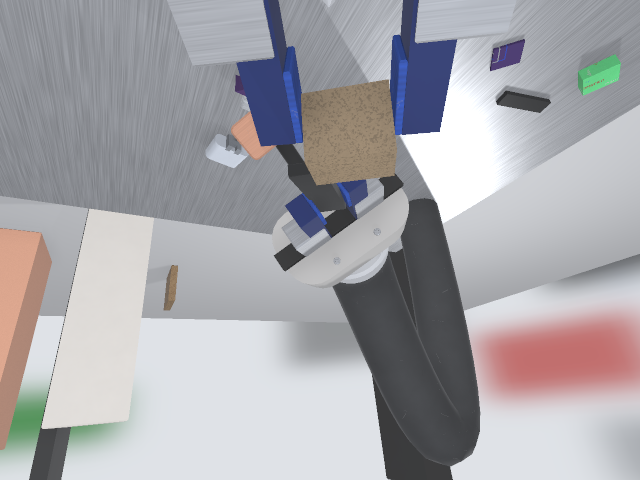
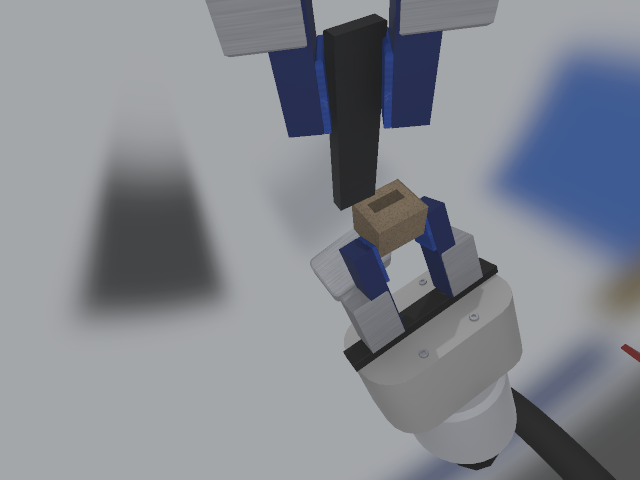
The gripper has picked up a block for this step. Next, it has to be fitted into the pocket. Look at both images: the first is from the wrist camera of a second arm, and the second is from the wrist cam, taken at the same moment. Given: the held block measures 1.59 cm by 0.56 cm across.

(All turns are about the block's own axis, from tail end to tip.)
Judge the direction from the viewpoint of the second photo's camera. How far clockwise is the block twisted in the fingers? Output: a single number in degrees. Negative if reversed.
-31

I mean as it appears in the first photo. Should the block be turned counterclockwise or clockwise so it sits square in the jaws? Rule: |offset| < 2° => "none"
counterclockwise
